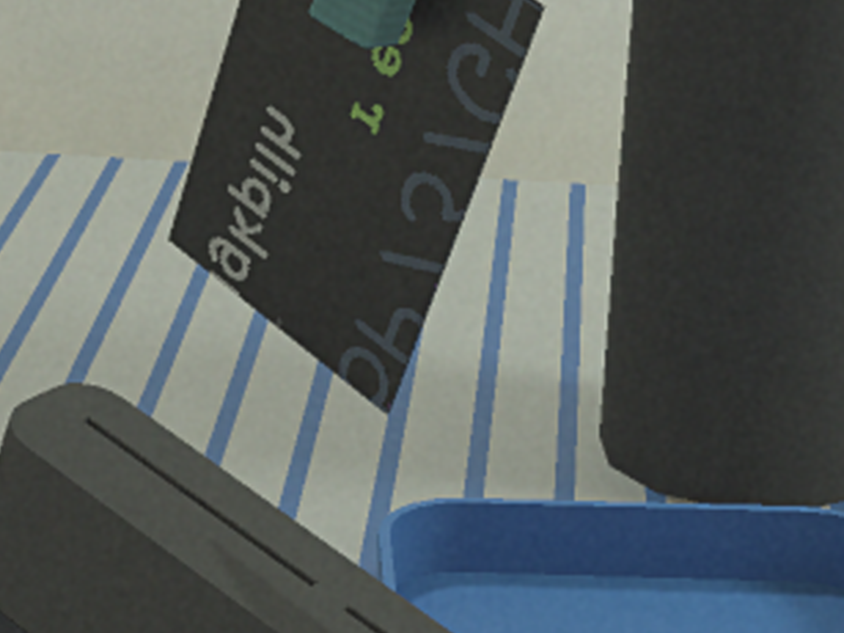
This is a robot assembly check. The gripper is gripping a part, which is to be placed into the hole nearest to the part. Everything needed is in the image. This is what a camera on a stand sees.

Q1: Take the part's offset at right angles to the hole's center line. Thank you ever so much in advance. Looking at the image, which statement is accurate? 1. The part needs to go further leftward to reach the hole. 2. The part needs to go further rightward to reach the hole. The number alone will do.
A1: 1
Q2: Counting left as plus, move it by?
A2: 2 mm
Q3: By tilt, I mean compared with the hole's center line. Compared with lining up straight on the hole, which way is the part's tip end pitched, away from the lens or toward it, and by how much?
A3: Away from the lens, 7°
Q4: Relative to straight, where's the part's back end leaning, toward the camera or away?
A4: It's leaning toward the camera.
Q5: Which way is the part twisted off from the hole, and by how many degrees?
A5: Clockwise, 4°
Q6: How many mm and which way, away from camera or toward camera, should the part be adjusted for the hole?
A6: 5 mm toward the camera.
